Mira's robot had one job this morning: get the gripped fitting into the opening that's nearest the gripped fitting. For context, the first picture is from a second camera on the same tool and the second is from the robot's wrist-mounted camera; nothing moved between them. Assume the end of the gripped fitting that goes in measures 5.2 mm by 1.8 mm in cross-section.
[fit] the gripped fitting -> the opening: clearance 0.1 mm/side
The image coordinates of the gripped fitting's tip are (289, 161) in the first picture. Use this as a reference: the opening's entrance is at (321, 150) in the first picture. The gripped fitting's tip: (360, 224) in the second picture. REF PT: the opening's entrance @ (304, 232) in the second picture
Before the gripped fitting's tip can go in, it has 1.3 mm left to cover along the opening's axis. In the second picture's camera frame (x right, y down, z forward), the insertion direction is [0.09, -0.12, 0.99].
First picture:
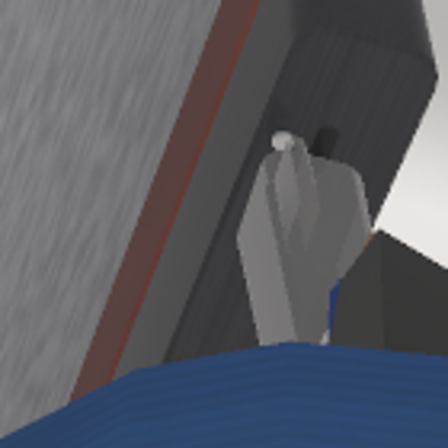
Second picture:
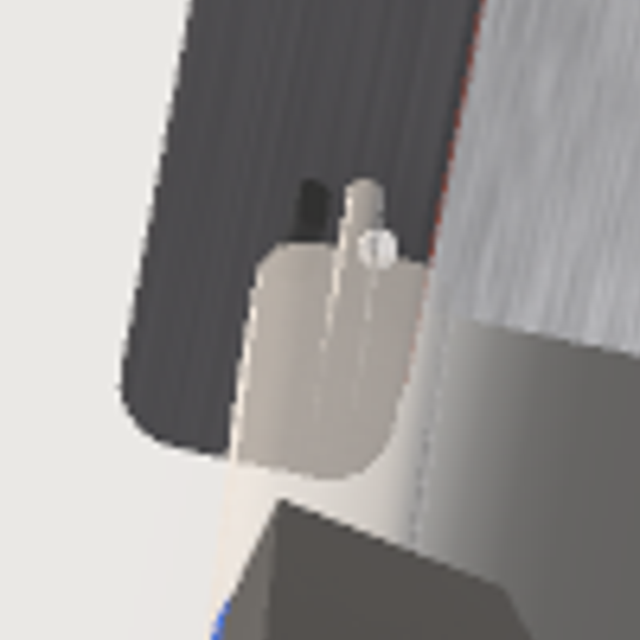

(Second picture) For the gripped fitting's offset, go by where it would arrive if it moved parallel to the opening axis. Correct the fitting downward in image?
Yes
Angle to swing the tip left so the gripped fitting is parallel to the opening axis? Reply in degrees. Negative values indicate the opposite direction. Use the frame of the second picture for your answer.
0
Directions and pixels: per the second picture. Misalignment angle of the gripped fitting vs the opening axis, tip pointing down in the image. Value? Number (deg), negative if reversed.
-15
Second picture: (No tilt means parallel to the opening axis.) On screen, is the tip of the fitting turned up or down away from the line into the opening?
up
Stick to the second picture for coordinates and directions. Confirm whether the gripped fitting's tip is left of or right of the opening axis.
right
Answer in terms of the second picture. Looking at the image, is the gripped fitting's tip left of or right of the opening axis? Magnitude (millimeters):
2.9 mm right
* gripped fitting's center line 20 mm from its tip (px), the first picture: (307, 249)
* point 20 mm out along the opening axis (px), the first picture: (333, 289)
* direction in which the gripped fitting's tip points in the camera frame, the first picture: [-0.11, -0.18, 0.98]
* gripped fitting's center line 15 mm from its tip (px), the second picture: (339, 380)
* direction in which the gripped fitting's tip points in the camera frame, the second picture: [0.09, -0.36, 0.93]
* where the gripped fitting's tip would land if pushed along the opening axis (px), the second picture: (362, 218)
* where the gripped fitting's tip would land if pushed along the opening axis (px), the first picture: (289, 154)
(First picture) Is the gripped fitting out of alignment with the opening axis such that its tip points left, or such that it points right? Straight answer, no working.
left
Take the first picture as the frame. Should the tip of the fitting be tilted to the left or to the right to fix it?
The tip should be tilted to the right.
